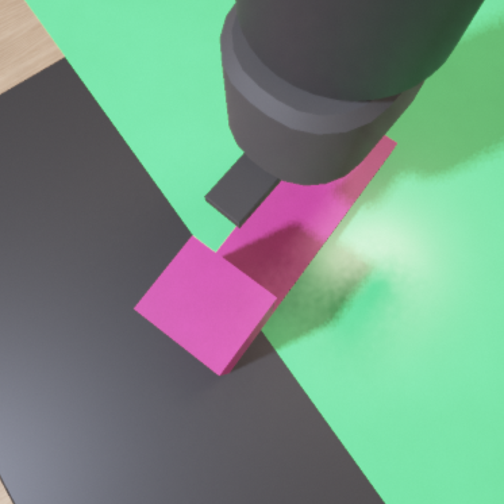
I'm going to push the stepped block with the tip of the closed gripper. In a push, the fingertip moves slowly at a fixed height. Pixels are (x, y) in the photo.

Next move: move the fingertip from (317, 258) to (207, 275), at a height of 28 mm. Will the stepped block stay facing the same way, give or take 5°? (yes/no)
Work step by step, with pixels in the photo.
In the photo, it goes mostly left.
The center of mass is at (246, 273).
The push's line passes through the center of mass.
Pushing left, through the center of mass, slides it with almost no turn.
Answer: yes
